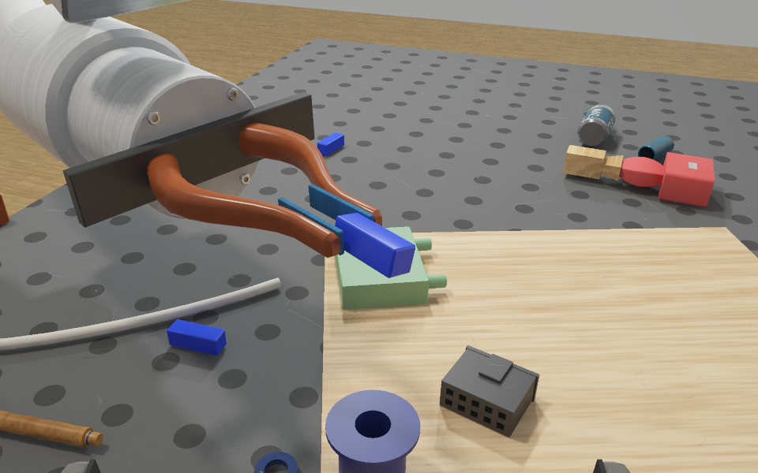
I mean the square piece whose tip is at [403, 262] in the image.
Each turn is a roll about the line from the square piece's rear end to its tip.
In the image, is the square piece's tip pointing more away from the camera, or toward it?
toward

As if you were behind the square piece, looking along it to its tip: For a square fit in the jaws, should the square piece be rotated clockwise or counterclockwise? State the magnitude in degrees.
clockwise, 15°
